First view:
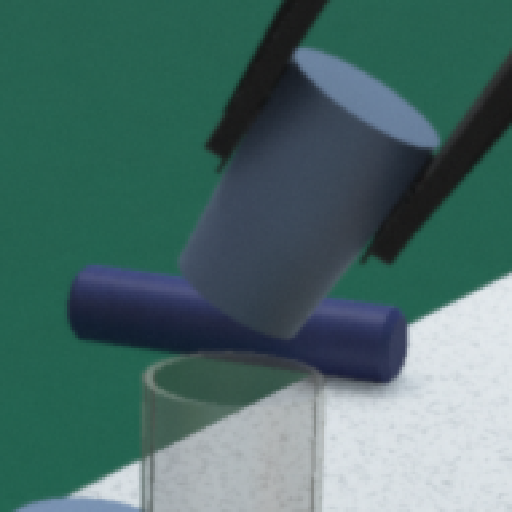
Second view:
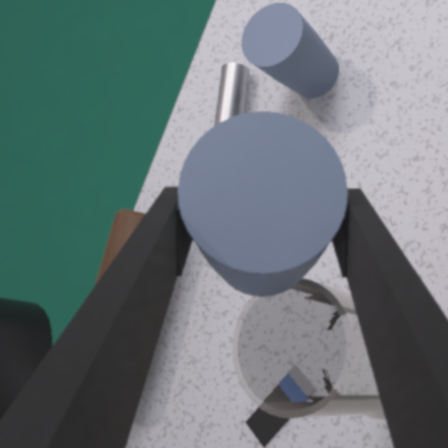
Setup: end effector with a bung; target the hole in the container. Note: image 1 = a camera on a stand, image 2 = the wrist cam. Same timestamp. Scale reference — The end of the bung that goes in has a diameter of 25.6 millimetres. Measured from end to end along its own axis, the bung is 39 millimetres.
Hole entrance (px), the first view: (235, 379)
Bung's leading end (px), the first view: (237, 296)
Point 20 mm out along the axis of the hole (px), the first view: (238, 257)
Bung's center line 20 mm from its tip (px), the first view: (302, 196)
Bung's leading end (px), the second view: (262, 244)
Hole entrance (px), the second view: (289, 345)
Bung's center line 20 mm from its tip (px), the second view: (262, 220)
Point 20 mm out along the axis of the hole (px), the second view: (240, 339)
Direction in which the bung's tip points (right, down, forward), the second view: [-0.03, 0.35, 0.94]
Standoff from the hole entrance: 7.3 mm
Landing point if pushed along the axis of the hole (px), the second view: (278, 250)
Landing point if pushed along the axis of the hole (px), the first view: (235, 340)

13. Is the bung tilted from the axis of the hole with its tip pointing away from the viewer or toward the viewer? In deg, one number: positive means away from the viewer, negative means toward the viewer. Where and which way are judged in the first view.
+3.1

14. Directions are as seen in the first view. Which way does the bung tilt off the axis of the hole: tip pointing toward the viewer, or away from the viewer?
Away

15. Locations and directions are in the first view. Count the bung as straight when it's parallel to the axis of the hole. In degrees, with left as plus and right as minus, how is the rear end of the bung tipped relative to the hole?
-29.9°

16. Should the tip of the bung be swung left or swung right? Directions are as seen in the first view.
It should be swung right.

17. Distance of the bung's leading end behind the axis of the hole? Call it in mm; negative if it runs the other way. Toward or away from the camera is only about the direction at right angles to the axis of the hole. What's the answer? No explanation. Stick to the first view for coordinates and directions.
+20.8

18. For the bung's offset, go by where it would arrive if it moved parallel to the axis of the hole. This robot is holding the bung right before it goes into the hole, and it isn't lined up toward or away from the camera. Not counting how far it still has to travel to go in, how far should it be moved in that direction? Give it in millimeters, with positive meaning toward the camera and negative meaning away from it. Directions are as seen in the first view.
+20.8 mm

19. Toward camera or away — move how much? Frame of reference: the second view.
8.3 mm toward the camera.

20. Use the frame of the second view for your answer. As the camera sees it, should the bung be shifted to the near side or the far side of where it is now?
the near side
